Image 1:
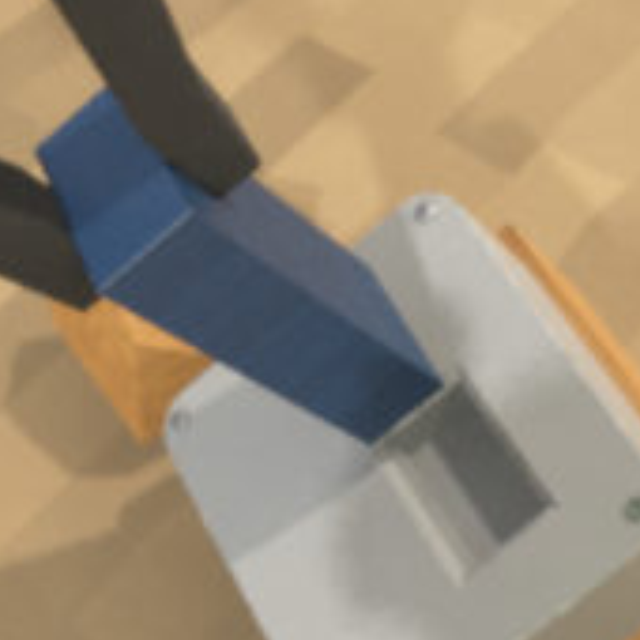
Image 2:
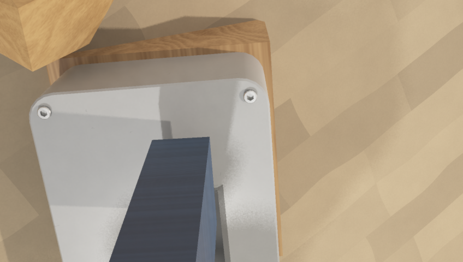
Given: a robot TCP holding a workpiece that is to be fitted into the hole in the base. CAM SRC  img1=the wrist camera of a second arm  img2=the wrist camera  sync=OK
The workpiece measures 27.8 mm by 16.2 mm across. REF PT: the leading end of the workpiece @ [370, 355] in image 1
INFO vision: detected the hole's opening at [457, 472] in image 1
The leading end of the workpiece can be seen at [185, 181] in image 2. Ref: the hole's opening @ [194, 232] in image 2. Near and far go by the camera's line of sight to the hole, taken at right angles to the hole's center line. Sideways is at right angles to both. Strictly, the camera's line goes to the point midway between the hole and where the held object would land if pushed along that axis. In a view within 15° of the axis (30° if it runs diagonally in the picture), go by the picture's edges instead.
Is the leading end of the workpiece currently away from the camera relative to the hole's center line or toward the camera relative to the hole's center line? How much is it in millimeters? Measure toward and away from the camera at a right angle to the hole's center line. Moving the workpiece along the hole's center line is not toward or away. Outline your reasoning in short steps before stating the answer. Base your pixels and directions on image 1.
Image 1: tip at [370, 355], hole at [457, 472]
Image 2: tip at [185, 181], hole at [194, 232]
Let g be the gap along the axis, d the offset away from image 1's camera, and s the offset downward in image 1
s ≈ -8.9 mm
In image 1 it looks 22.5 mm out along the axis: 0.49 g + 0.87 d + 0.03 s = 22.5
In image 2 it looks -14.1 mm out along the axis: 0.53 g - 0.7 d + 0.47 s = -14.1
Solving: g = 9.1 mm, d = 21.0 mm
Final answer: Away, 21.0 mm

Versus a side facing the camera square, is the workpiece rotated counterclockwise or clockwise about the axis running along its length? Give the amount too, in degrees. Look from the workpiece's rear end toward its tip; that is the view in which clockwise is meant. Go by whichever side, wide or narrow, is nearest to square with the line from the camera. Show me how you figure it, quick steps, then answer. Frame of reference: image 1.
Across its tip, its midline runs from [333, 384] to [407, 325]
Square to the camera, that would run from [343, 395] to [396, 314]
So it's rolled about 21° clockwise
Final answer: Clockwise, 21 degrees

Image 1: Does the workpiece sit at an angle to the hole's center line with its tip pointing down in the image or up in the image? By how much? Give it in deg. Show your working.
Tip at [370, 355]
50 mm back along its center line: [203, 243]
If it were straight, that would be at [202, 242]
The difference has a component of 1.0 px down in the image
At about 7.07 px/mm, that's 1.0 / 7.07 = 0.1 mm
Its rear end leans asin(0.1 / 50) = 0° that way
Final answer: 0 degrees

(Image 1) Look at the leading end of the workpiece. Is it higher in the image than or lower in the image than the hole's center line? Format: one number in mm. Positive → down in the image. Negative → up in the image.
-8.9

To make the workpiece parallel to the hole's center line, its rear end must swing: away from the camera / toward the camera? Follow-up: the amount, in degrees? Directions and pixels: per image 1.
0 degrees
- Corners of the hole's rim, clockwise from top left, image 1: [377, 440], [454, 376], [543, 505], [460, 571]
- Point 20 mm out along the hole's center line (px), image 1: [401, 439]
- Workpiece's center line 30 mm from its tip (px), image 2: [175, 239]
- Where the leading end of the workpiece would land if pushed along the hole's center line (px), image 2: [187, 168]
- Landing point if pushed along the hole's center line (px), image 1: [395, 371]

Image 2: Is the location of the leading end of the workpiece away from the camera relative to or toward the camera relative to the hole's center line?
Toward

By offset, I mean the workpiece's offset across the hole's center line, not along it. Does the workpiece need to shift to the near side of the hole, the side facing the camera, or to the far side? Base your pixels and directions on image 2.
far
